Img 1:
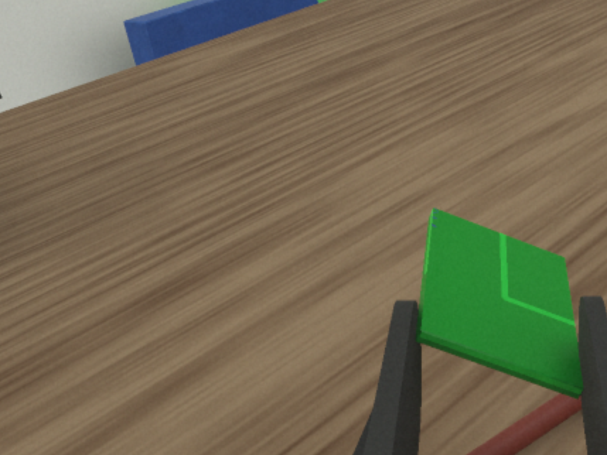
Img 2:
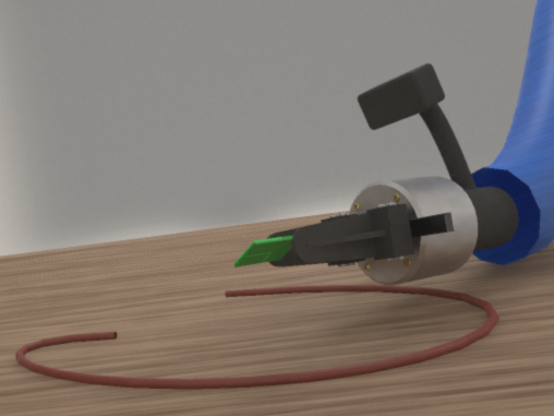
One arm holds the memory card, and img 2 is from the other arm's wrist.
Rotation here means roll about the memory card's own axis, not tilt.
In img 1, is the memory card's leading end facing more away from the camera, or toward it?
away
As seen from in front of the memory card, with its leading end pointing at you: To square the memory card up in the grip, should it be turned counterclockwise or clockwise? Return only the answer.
clockwise
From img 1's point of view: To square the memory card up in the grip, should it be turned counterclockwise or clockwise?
counterclockwise
